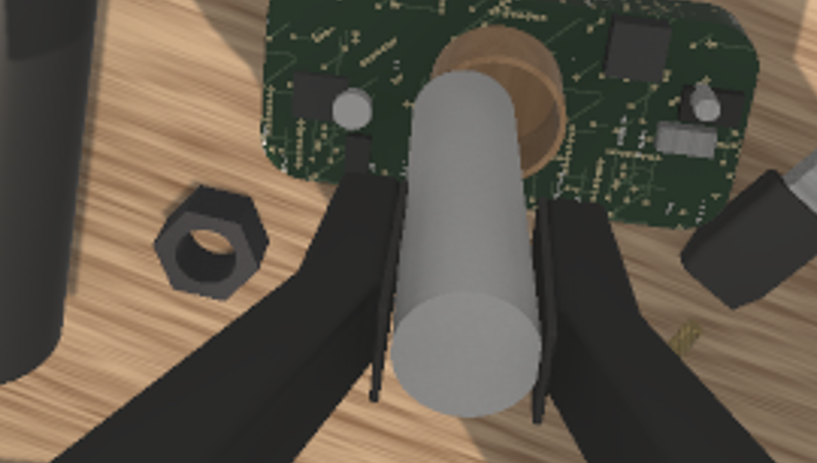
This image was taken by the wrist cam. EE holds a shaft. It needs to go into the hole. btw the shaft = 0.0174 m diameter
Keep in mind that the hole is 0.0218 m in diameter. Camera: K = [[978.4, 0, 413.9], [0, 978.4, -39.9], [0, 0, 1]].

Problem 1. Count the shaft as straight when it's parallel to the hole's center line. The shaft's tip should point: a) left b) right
b

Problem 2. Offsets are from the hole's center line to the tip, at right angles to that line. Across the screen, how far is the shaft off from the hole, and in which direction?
5 mm to the left

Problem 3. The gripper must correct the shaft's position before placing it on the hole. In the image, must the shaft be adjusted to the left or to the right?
To the right

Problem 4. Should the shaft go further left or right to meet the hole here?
right
